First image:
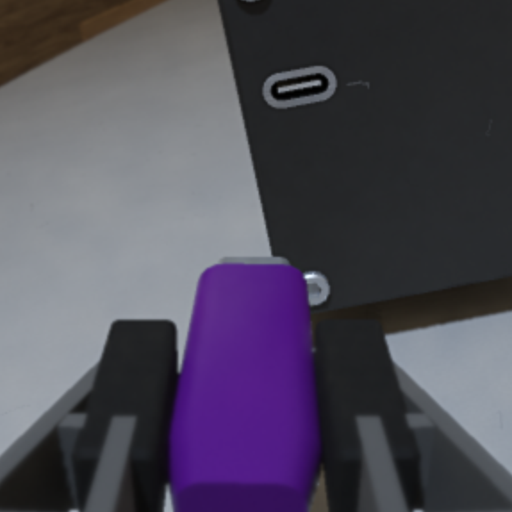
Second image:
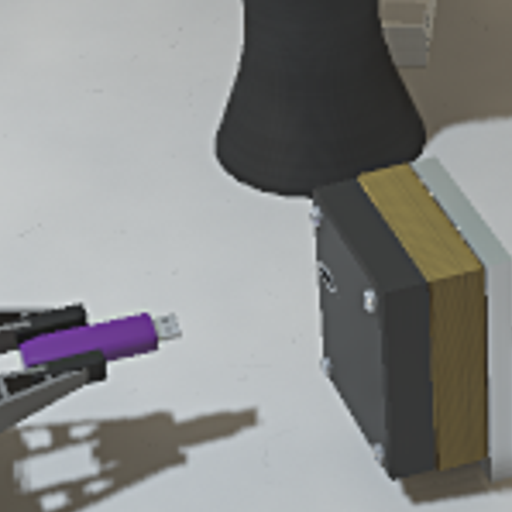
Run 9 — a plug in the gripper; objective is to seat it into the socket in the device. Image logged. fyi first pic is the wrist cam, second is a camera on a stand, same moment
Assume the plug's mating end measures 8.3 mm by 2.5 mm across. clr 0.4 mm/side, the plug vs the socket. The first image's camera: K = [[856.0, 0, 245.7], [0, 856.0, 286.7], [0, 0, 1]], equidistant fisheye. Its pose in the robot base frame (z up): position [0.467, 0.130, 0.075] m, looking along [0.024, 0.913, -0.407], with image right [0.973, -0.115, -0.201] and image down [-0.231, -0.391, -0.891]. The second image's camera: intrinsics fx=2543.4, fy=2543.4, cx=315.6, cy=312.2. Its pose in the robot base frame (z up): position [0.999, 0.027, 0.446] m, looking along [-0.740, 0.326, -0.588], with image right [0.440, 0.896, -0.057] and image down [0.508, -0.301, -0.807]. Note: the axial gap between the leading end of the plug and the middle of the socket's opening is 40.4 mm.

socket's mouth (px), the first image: (299, 87)
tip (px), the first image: (253, 266)
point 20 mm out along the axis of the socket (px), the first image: (308, 116)
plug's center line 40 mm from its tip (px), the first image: (242, 483)
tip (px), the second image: (178, 325)
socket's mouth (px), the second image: (327, 277)
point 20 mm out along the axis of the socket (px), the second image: (257, 294)
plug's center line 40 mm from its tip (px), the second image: (35, 357)
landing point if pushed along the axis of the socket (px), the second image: (317, 290)
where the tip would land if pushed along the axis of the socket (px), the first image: (251, 165)
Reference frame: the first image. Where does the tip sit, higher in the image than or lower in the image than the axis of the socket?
lower
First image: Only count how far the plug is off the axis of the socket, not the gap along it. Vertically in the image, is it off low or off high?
Low
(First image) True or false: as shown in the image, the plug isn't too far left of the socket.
False
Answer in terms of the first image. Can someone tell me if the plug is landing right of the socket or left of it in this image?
It's landing left of it.
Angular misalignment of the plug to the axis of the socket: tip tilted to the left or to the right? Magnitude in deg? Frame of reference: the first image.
right, 1.6 deg
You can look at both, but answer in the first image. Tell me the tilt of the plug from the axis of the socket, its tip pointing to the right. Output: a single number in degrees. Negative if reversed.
1.6
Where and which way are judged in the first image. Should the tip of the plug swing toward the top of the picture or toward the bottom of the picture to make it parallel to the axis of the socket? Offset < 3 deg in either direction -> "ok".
ok
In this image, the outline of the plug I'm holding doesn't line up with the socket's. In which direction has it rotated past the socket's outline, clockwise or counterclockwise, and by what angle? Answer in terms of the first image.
Clockwise, 11.6°.
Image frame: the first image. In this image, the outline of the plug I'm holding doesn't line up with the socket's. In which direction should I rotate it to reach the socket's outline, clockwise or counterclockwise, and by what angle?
Counterclockwise, 11.6°.
